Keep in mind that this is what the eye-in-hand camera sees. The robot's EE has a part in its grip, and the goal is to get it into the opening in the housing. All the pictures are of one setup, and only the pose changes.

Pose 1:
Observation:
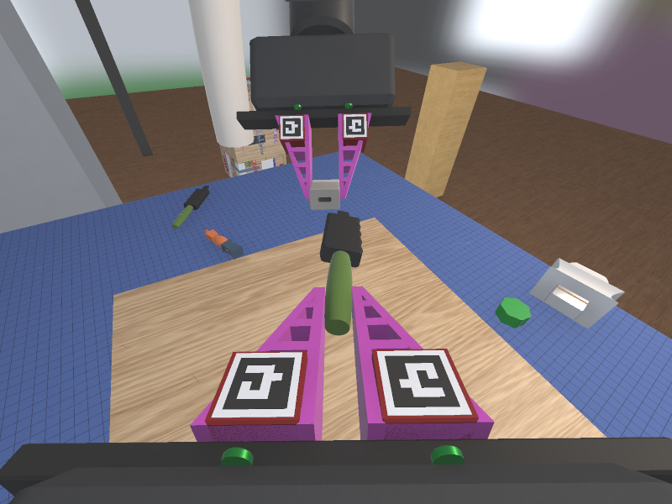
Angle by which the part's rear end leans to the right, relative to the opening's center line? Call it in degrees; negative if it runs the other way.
-3
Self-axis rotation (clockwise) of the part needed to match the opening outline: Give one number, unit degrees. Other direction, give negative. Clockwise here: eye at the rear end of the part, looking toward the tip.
-12
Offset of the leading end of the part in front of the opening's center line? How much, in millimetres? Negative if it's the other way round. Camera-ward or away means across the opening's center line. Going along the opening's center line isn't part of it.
-5
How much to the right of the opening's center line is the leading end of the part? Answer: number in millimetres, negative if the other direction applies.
12
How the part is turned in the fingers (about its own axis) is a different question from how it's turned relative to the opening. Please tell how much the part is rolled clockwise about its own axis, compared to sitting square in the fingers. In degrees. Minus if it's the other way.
12

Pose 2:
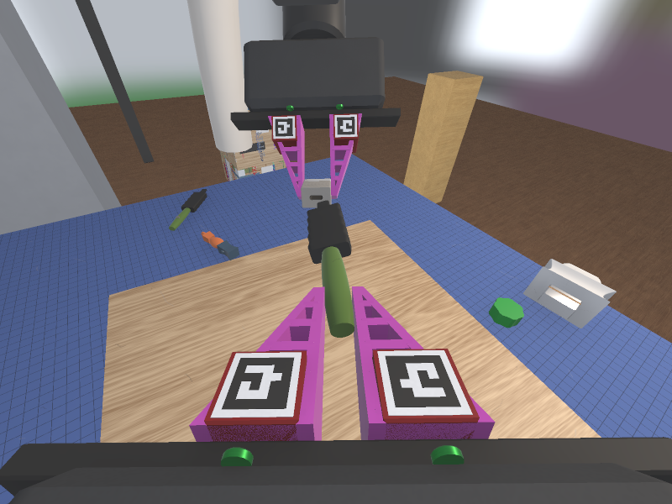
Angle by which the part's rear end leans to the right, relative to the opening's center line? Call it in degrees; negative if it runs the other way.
6
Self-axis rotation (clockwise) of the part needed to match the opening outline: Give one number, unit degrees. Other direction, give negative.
12
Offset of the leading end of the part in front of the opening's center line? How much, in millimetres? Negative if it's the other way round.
2
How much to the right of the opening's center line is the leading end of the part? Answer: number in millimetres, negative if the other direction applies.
5
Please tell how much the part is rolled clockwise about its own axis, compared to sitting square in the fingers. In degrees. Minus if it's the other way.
-12

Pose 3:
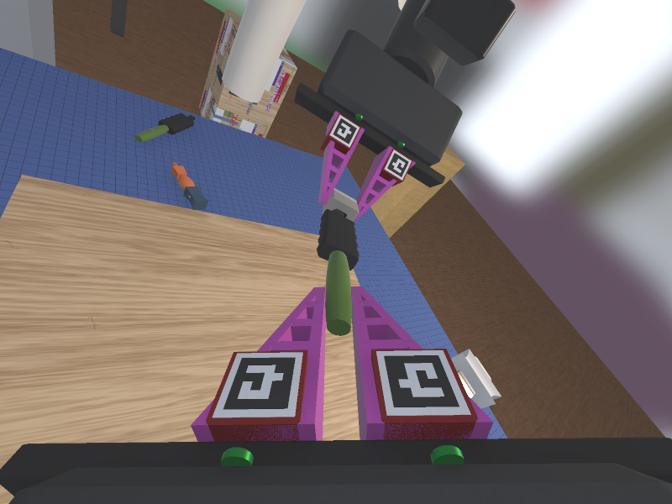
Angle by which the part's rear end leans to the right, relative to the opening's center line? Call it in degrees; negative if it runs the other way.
0
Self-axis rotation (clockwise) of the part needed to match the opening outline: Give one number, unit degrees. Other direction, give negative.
2
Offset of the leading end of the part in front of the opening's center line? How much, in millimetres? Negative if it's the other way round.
1
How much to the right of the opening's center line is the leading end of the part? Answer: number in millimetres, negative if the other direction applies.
-2
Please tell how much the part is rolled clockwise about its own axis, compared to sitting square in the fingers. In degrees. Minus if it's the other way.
29

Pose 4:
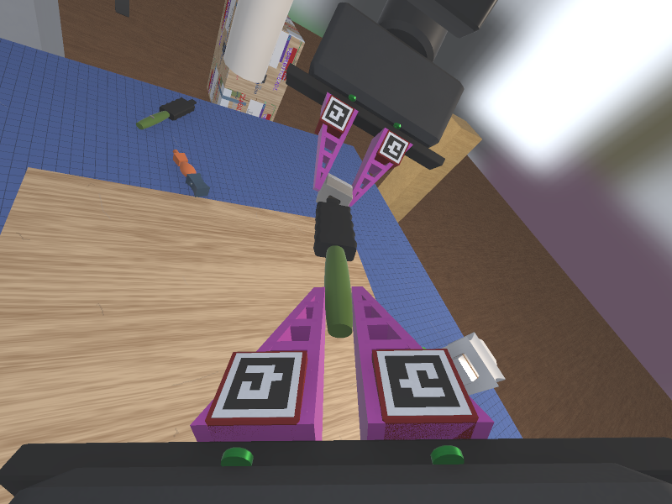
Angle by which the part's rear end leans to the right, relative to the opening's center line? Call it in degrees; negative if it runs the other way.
4
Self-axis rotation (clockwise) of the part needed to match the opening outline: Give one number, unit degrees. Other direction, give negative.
16
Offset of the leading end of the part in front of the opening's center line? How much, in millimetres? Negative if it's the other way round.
1
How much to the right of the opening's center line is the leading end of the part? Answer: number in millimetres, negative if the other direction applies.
-1
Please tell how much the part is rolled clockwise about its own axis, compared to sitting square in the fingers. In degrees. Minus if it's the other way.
13

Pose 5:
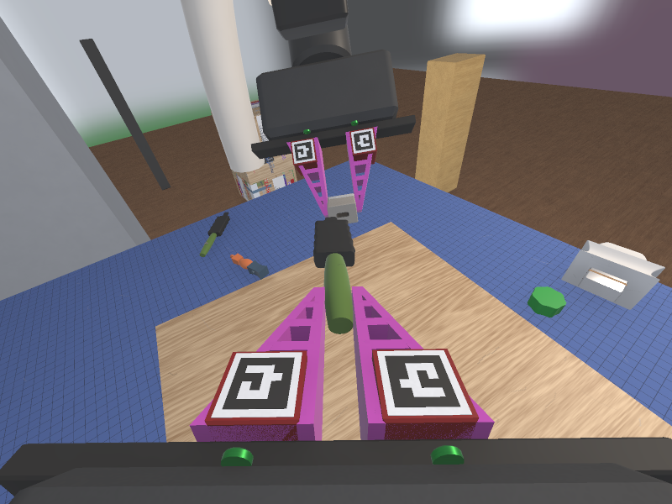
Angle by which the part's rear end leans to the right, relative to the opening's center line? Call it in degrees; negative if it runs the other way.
2
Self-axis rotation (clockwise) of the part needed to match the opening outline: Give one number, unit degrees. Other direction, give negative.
-8
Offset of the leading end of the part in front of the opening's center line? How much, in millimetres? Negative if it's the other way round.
2
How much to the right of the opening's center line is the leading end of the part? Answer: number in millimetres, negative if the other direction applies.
-8
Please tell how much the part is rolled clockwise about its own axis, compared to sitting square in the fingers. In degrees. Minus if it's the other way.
0

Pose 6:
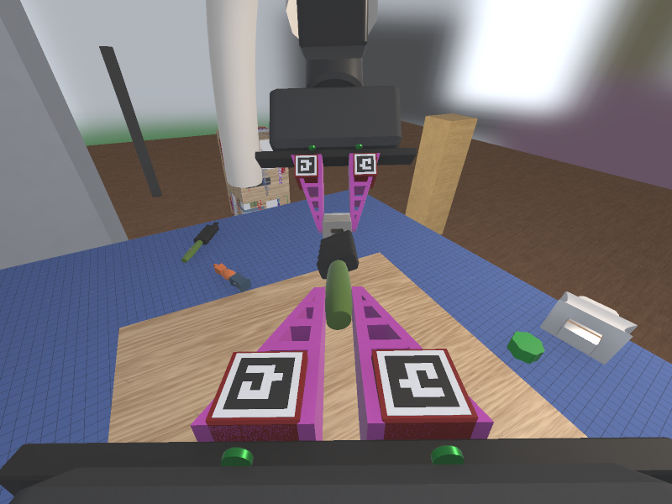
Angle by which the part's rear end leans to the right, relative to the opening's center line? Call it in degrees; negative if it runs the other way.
0
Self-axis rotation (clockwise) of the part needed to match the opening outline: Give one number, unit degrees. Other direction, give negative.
18
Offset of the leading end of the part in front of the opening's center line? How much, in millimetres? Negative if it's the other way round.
0
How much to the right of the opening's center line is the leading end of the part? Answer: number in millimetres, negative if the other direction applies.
0
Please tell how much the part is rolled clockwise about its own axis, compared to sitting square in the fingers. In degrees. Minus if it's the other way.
-18
